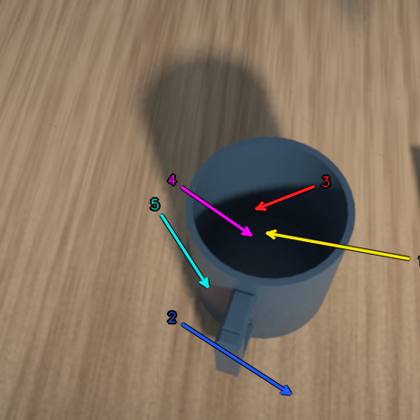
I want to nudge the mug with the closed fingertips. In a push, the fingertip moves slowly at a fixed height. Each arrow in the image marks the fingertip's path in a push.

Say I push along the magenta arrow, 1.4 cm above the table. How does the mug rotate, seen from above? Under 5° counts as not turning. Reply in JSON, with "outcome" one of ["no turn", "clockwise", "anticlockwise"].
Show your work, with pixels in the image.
The push goes from (182, 187) to (250, 234).
In the image, it goes mostly right.
The center of mass is at (261, 258). Projected to the push's height, it's at (260, 272).
The push's line passes above the center of mass.
Pushing right, above the center of mass, turns it clockwise.
Answer: {"outcome": "clockwise"}
